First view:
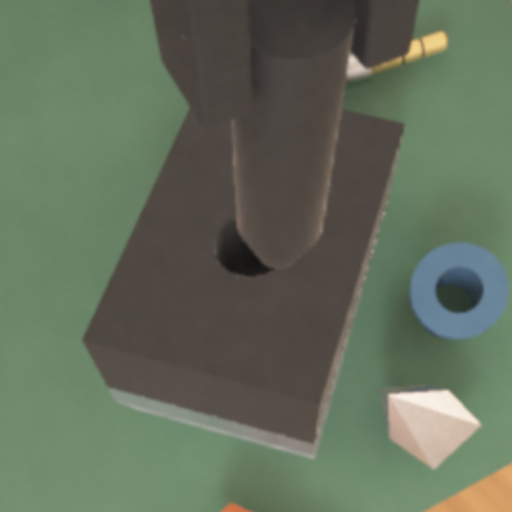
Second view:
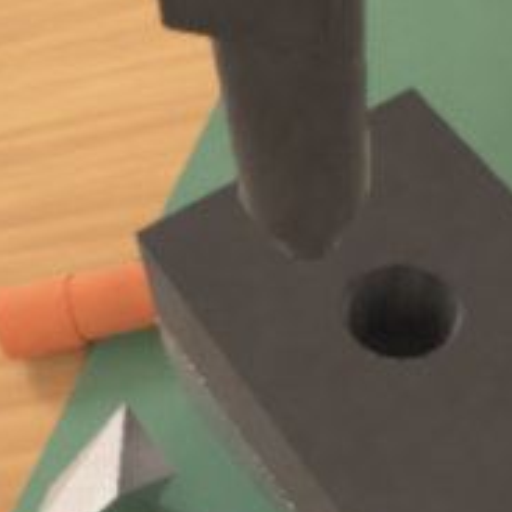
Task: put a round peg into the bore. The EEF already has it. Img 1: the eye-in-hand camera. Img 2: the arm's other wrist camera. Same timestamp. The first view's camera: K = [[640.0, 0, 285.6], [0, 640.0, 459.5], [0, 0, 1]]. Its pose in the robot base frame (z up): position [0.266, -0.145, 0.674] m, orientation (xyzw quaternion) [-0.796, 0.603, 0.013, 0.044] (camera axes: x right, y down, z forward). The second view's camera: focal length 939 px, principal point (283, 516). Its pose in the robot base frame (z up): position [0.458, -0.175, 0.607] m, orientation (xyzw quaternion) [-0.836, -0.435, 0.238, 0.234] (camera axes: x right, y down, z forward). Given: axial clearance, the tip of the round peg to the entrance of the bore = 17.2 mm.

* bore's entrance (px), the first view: (250, 244)
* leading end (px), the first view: (278, 251)
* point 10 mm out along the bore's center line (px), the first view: (249, 221)
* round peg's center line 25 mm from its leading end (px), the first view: (281, 187)
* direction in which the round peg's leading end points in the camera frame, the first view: [-0.04, 0.28, 0.96]
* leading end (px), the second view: (309, 236)
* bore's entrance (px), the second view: (400, 308)
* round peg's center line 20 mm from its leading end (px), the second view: (301, 154)
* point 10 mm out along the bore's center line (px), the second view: (405, 277)
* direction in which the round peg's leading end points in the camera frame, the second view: [0.10, 0.40, 0.91]
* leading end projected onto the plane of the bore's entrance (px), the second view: (310, 293)
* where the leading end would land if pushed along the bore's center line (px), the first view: (278, 288)
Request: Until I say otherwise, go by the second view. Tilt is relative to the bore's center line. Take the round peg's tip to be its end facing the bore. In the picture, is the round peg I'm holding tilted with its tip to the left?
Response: No
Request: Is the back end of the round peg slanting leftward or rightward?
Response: It slants leftward.
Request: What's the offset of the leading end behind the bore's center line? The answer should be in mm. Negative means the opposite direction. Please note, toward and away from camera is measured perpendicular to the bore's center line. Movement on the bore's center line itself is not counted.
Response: 2.5
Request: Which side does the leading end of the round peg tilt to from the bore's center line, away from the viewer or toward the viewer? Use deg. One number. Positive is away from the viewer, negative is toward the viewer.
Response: -0.8
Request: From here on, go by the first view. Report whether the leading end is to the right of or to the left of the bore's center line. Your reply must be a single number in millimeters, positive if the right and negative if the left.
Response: 8.0
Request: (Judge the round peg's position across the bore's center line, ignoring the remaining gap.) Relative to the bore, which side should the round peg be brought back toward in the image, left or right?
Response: Left
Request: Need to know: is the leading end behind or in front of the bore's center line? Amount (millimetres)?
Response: in front, 16.4 mm
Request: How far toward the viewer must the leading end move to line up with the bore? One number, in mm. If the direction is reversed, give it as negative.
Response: -16.4
